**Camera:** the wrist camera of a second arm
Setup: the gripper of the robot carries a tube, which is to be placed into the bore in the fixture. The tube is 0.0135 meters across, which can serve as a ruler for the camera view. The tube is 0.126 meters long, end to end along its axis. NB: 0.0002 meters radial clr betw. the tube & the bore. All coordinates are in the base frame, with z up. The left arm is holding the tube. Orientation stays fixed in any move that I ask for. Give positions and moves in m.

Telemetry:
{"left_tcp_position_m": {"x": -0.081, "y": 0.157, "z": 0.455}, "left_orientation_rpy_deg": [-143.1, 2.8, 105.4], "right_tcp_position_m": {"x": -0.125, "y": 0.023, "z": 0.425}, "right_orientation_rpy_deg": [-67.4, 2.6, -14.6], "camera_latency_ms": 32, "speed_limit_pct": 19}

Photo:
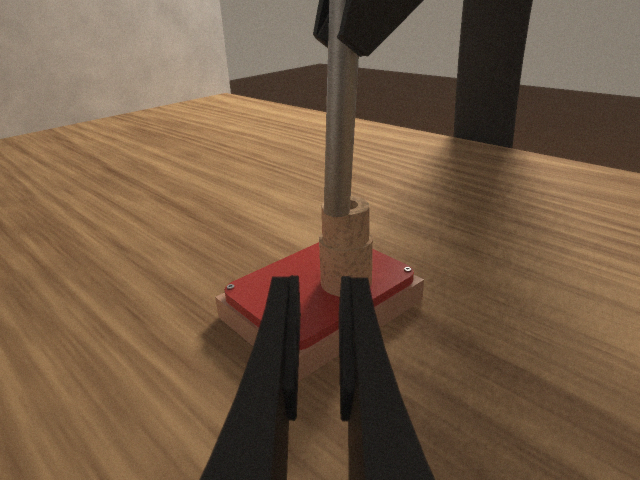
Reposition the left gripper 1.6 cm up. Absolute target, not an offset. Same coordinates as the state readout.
{"x": -0.081, "y": 0.157, "z": 0.471}
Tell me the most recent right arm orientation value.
[-67.4, 2.6, -14.6]
